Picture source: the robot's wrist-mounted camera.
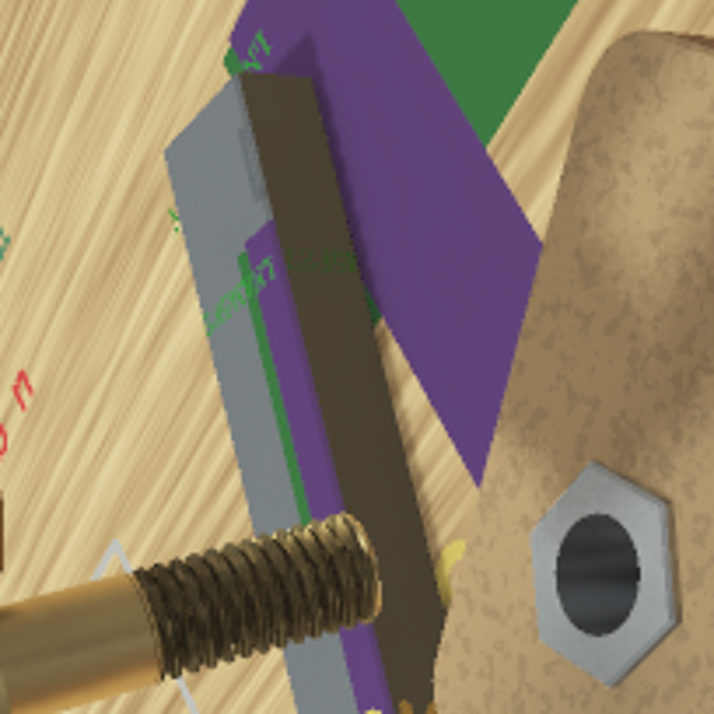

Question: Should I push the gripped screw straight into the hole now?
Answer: No. Tilt the gripped screw's tail end 12° toward the top of the picture and 16° toward the viewer, pivoting on its tip. Shift the gripped screw 1.9 mm toward the bottom of the picture and 2.3 mm toward the viewer. Then guide it straight in.
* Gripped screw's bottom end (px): [358, 567]
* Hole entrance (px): [596, 575]
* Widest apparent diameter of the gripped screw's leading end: 112 px
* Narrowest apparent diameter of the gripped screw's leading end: 39 px
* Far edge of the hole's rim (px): [555, 577]
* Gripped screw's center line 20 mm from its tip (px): [140, 628]
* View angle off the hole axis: 47°
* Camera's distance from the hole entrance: 20.7 cm
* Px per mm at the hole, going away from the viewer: 7.7
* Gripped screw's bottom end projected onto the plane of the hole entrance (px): [578, 555]
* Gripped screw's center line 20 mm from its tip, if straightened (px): [160, 577]
